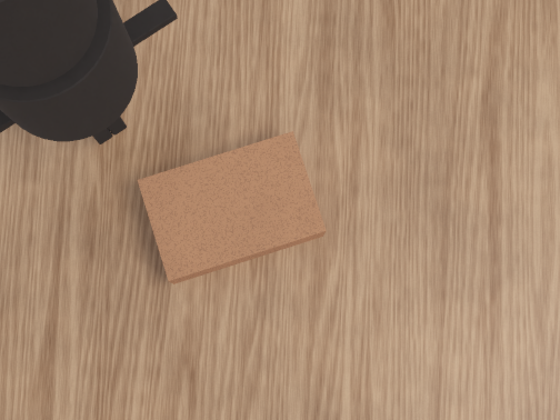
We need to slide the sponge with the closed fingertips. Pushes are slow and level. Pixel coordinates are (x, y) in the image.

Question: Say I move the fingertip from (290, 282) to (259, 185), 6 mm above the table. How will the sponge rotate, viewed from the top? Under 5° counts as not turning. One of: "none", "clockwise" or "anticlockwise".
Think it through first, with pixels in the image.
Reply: In the image, it goes mostly up.
The center of mass is at (232, 208).
The push's line passes right of the center of mass.
Pushing up, right of the center of mass, turns it counterclockwise.
Answer: anticlockwise
